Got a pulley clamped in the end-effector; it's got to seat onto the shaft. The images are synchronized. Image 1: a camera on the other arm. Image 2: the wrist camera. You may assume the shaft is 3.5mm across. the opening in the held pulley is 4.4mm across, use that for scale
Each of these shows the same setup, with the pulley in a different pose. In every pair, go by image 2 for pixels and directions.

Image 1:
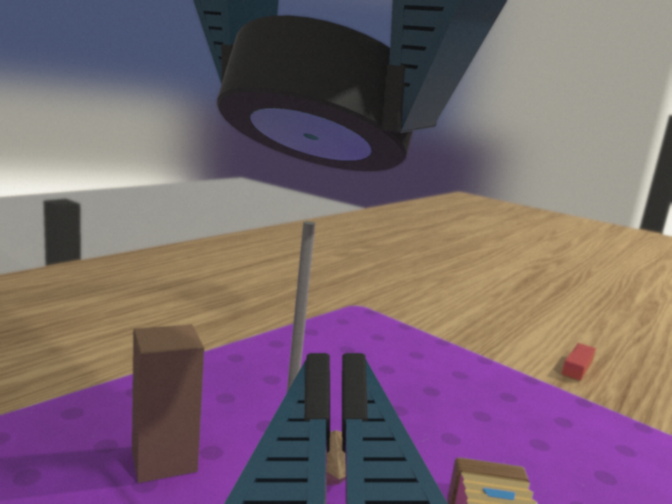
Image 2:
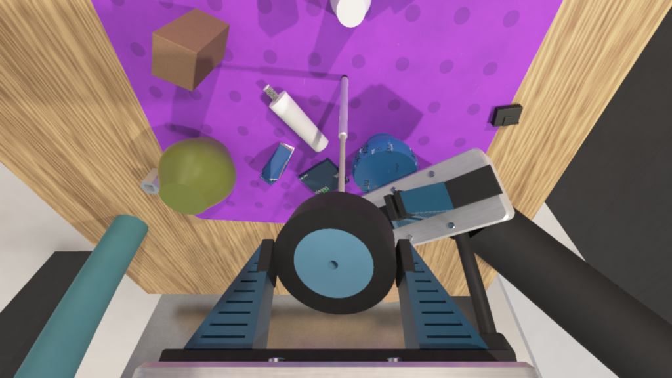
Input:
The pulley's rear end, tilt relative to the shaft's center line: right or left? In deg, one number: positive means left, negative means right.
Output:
7

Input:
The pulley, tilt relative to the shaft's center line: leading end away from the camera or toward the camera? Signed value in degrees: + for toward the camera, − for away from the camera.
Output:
-24

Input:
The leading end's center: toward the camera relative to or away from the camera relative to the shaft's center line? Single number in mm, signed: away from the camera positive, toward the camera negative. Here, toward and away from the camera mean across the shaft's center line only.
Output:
2.7
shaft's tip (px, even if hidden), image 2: (340, 201)
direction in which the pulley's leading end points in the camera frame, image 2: [0.16, -0.34, 0.93]
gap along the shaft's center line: 24.1 mm

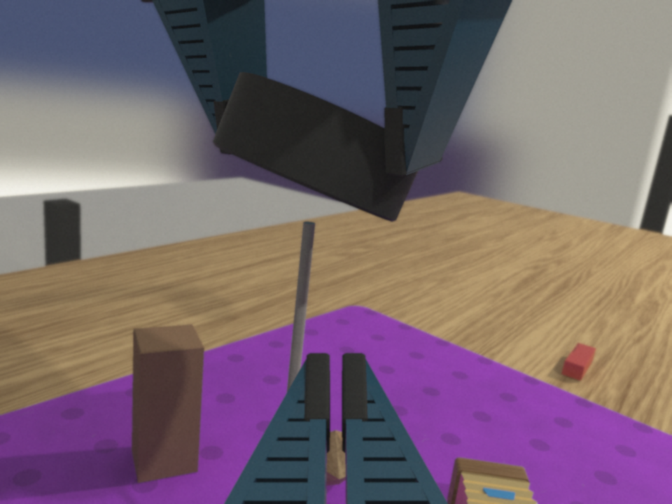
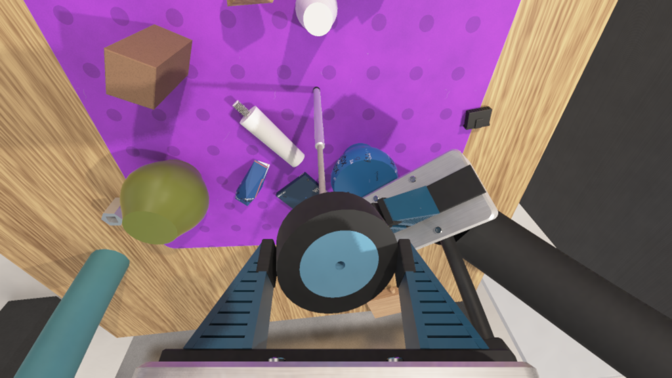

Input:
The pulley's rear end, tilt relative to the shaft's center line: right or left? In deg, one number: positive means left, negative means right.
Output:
-8

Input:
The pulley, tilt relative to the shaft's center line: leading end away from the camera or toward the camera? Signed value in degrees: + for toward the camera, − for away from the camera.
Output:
-17

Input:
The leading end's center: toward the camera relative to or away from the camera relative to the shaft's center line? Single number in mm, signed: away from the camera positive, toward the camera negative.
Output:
6.9
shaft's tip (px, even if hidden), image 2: (323, 213)
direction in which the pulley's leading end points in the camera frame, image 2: [-0.20, -0.37, 0.91]
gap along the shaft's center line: 12.1 mm
